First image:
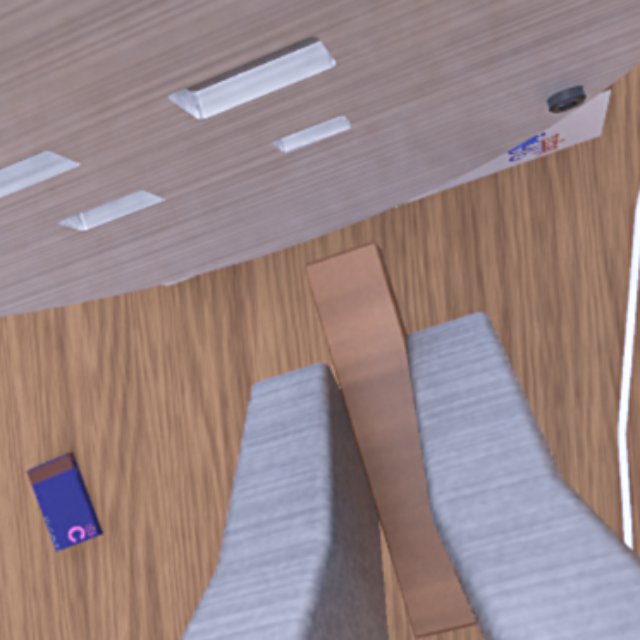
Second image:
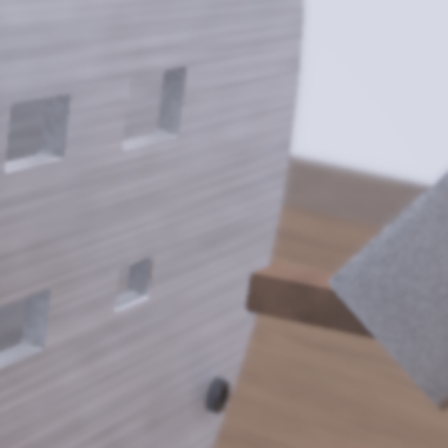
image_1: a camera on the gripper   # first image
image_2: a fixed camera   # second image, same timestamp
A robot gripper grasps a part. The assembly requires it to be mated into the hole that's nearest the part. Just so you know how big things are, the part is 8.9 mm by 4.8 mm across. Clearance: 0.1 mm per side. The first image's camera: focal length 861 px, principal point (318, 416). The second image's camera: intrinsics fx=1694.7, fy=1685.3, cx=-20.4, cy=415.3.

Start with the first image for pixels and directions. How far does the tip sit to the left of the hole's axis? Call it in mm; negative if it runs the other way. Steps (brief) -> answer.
Tip at (342, 254), hole at (311, 135)
Gap along the axis ≈ 15.6 mm
Pushed straight in, it lands at (306, 128)
Its miss has a component of 3.4 px left
Scale that way ≈ 8.32 px/mm
Offset = 3.4 / 8.32 = 0.4 mm
Final answer: +0.4

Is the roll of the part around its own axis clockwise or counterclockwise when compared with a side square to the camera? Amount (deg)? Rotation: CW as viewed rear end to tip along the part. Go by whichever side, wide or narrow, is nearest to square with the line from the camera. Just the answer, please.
8° counterclockwise

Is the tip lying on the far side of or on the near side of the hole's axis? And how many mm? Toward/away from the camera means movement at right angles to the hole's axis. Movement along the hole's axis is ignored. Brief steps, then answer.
The first image: tip at (342, 254), hole at (311, 135)
The second image: tip at (259, 286), hole at (134, 283)
Let g be the gap along the axis, d the offset away from the first image's camera, and s the offset to the right in the first image
s ≈ -0.4 mm
In the first image it looks 14.0 mm out along the axis: 0.95 g + 0.31 d = 14.0
In the second image it looks -2.9 mm across the axis (down is positive): 1.0 d - 0.08 s = -2.9
Solving: g = 15.7 mm, d = -2.9 mm
Final answer: 2.9 mm to the near side
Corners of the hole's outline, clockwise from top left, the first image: (271, 143), (341, 116), (351, 127), (283, 152)
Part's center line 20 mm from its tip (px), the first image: (390, 415)
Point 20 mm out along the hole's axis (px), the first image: (356, 291)
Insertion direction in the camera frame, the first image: [-0.27, -0.96, 0.01]
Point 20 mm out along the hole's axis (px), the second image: (291, 318)
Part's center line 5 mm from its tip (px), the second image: (300, 294)
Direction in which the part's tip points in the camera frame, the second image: [-0.87, -0.23, 0.45]
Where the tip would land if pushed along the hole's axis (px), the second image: (137, 259)

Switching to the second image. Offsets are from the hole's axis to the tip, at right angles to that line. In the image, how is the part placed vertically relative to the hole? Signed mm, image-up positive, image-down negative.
+2.9 mm

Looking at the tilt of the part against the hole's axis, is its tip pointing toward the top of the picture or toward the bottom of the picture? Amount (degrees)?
0°
